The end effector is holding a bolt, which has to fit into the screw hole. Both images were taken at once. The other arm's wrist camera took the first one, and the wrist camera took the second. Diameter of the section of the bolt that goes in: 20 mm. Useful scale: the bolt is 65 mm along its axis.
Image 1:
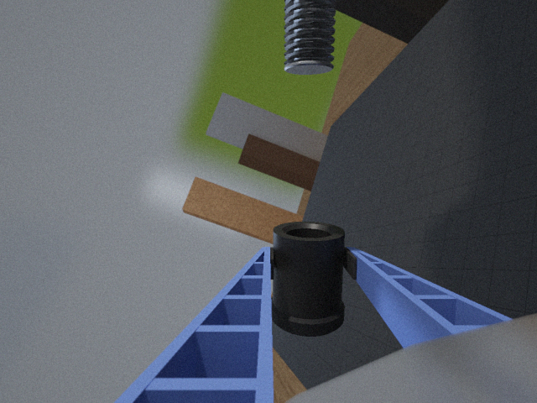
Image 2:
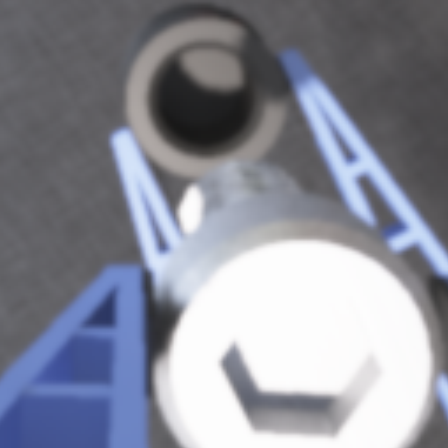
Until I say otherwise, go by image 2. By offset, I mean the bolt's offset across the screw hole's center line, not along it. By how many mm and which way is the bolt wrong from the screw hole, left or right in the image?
2 mm right
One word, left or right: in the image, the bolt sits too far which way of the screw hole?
right
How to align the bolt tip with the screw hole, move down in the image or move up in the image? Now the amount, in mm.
11 mm up
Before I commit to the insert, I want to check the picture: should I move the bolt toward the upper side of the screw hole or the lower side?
Move it toward the upper side in the picture.
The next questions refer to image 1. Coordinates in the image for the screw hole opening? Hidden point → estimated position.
[308, 230]
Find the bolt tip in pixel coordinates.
[308, 70]
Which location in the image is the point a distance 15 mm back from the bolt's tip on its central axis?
[309, 28]
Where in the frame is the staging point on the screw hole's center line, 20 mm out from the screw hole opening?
[309, 187]
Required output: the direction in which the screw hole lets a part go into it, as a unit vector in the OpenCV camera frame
[0.00, 0.98, 0.18]
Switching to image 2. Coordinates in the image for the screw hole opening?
[206, 99]
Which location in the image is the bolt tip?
[244, 220]
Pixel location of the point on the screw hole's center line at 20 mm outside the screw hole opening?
[212, 112]
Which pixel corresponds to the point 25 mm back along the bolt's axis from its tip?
[260, 264]
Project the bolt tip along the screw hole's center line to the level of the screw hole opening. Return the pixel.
[216, 151]
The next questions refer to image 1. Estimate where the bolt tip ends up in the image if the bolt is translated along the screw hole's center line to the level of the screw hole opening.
[305, 236]
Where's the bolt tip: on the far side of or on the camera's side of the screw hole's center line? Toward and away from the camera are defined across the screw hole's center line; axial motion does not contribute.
camera's side
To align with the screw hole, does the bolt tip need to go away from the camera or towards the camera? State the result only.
away
